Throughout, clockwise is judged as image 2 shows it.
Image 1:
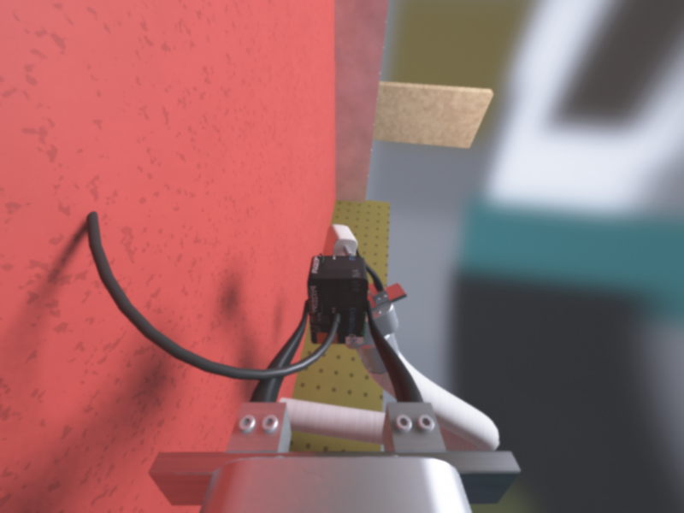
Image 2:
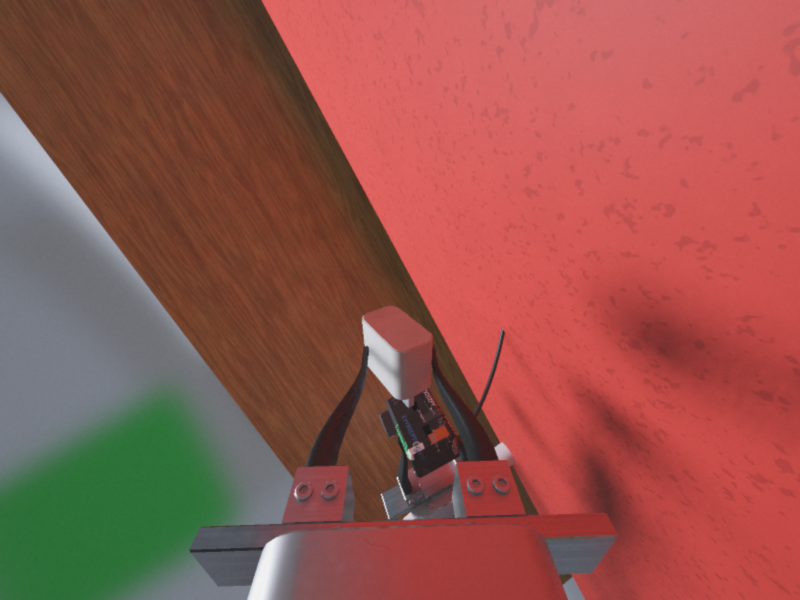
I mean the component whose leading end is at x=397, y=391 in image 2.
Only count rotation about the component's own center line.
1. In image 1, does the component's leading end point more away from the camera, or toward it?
Toward
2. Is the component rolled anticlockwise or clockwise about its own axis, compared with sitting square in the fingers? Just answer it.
Anticlockwise
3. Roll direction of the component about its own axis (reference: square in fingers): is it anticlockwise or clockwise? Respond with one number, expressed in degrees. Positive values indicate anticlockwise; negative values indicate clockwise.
32
